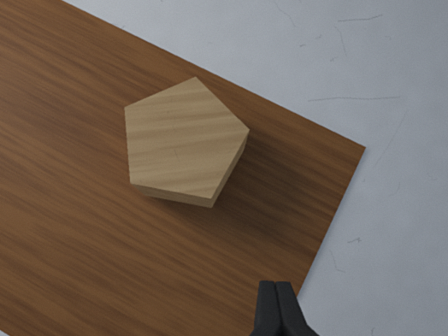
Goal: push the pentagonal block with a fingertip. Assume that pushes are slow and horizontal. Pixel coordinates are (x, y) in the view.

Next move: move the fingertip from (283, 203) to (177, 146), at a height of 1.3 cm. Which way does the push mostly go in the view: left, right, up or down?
left

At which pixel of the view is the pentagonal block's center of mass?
(185, 148)

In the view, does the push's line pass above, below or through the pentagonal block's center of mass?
Through it

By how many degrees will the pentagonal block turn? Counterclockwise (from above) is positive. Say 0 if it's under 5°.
0
